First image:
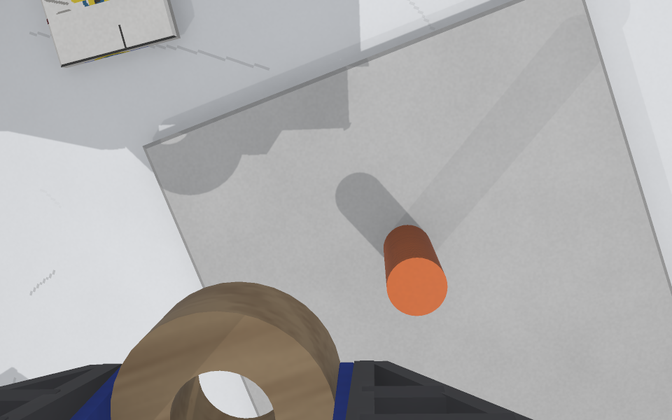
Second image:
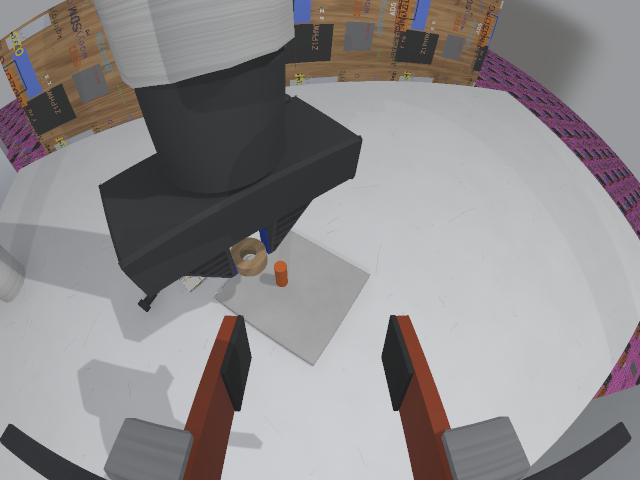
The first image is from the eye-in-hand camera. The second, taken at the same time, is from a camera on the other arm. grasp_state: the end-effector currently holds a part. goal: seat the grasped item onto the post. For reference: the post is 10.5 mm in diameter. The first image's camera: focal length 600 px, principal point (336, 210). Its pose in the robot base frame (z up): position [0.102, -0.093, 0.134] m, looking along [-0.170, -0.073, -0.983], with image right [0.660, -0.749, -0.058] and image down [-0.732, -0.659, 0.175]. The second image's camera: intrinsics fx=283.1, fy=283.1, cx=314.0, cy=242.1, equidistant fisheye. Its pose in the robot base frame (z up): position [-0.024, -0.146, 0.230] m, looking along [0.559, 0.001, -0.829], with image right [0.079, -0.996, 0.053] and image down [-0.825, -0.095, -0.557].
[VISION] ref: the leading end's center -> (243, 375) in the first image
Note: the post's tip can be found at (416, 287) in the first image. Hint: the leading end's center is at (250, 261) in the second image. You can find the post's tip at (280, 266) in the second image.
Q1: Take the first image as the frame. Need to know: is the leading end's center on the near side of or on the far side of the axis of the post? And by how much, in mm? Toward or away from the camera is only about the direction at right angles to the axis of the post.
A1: Far side, 4 mm
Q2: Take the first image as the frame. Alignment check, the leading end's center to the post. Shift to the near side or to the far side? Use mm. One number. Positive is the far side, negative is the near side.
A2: -4
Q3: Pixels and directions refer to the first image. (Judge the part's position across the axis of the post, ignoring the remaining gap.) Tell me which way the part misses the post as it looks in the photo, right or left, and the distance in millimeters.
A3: Left, 23 millimeters
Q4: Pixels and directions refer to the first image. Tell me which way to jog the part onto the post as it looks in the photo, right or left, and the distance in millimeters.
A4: Right, 23 millimeters
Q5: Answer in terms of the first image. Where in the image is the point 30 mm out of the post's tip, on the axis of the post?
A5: (434, 359)
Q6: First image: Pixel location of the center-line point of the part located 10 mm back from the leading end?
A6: (223, 418)
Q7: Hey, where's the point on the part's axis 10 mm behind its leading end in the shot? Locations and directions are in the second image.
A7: (248, 253)
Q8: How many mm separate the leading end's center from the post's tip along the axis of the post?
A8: 33 mm
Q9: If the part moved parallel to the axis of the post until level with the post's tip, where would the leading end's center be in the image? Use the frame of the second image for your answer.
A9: (256, 282)
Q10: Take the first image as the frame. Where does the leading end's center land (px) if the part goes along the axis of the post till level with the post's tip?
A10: (283, 291)
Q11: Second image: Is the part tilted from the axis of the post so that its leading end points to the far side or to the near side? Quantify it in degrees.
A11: 0.0 deg
